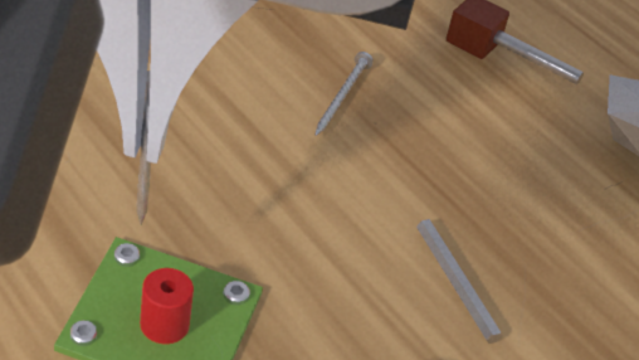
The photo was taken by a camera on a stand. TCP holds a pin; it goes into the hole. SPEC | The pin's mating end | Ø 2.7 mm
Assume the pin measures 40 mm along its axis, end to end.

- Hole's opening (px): x=168, y=286
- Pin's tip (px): x=140, y=224
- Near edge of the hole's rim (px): x=167, y=292
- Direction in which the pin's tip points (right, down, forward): [-0.07, 0.91, 0.41]
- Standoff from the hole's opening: 12.8 mm
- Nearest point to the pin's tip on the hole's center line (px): x=171, y=251
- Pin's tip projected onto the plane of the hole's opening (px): x=138, y=259
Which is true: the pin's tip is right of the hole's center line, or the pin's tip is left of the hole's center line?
Left
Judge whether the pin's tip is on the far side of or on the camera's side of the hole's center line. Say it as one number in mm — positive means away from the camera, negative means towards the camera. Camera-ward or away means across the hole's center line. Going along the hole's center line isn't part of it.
+7.7
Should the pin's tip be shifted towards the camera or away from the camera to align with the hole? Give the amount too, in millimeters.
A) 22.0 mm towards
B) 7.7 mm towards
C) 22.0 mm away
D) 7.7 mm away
B
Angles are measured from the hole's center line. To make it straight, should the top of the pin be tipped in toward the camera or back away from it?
It should be tipped 16.2 degrees in toward the camera.
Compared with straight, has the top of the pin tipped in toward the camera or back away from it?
It has tipped 16.2 degrees back away from the camera.
